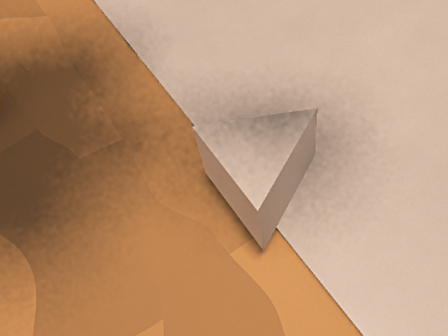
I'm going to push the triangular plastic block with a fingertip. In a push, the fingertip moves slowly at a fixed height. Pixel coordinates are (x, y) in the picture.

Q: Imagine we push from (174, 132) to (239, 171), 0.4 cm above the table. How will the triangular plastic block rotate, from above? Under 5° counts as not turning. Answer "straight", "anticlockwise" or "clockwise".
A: anticlockwise
